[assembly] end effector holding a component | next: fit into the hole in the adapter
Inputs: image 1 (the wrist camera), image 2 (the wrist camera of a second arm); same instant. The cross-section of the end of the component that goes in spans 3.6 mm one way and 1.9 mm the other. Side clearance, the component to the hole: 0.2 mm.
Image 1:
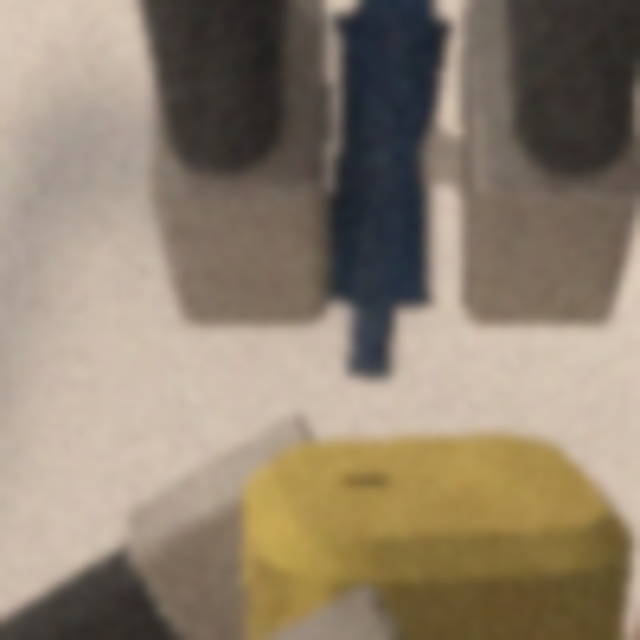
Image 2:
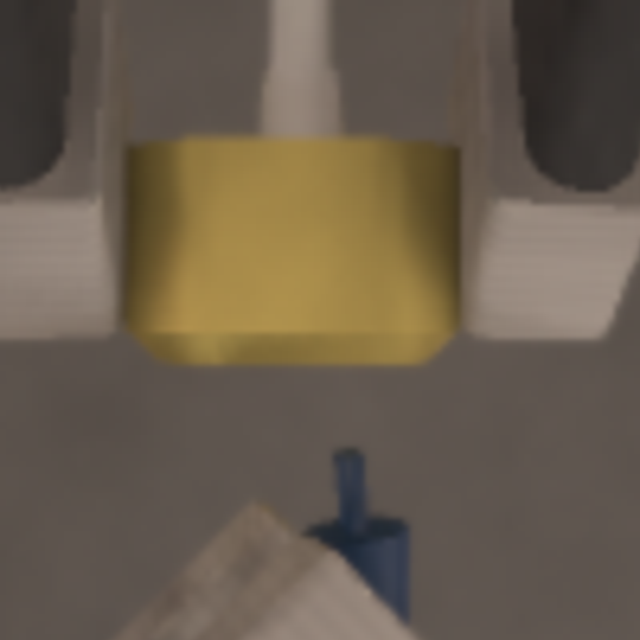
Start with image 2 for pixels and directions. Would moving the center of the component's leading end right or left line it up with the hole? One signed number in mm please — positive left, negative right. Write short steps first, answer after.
Tip at (348, 452), hole at (300, 359)
Gap along the axis ≈ 7.2 mm
Pushed straight in, it lands at (348, 359)
Its miss has a component of 48.3 px right
Scale that way ≈ 13.24 px/mm
Offset = 48.3 / 13.24 = 3.6 mm
Answer: 3.6
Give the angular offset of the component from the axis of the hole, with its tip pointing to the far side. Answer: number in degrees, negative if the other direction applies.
-4
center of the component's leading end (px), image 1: (369, 377)
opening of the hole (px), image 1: (366, 481)
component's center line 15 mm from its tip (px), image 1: (382, 185)
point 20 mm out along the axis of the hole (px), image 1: (371, 227)
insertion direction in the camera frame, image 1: [-0.01, 0.87, 0.49]
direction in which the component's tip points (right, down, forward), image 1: [-0.06, 0.92, 0.38]
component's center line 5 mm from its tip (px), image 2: (354, 516)
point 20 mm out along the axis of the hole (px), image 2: (299, 618)
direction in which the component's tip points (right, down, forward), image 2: [-0.11, -0.94, -0.32]
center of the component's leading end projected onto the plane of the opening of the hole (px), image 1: (367, 463)
